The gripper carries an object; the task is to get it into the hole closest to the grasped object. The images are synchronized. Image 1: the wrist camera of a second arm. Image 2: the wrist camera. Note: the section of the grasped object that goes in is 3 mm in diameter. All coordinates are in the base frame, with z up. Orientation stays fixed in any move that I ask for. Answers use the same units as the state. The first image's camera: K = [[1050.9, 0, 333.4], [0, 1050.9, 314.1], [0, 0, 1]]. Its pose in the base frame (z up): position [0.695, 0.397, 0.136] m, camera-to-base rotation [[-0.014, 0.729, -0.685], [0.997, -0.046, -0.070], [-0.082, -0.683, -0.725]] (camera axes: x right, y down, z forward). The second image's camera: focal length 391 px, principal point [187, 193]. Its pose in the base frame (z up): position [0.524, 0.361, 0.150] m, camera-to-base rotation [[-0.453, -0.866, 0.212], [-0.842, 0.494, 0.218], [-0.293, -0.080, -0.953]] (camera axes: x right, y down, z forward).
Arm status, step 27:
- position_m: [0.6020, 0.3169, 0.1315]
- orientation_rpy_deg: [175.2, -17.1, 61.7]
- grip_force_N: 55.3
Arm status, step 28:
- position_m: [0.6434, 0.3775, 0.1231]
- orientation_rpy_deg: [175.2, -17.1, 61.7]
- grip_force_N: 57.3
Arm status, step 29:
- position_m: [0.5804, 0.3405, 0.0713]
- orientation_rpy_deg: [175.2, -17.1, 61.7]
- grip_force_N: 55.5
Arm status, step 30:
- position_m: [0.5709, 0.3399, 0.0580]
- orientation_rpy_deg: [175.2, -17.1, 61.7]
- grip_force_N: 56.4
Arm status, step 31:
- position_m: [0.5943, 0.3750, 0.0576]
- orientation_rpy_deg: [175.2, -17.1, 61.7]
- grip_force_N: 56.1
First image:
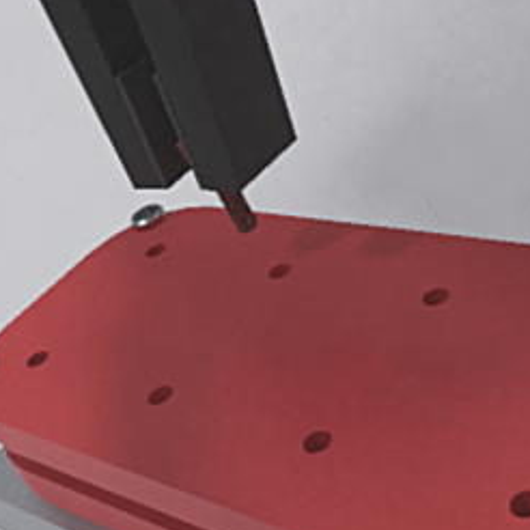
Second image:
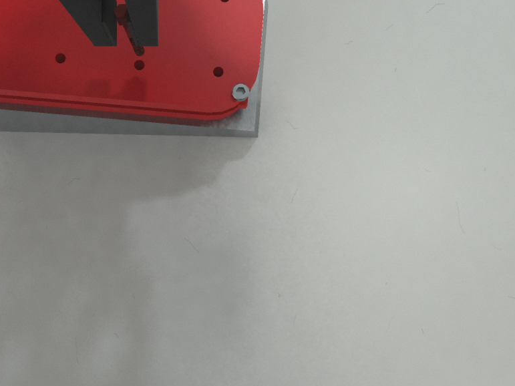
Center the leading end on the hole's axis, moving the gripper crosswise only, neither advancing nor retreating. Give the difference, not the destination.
[0.0000, 0.0014, 0.0003]

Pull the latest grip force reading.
56.1 N

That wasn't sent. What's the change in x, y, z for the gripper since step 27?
[-0.0077, 0.0581, -0.0739]
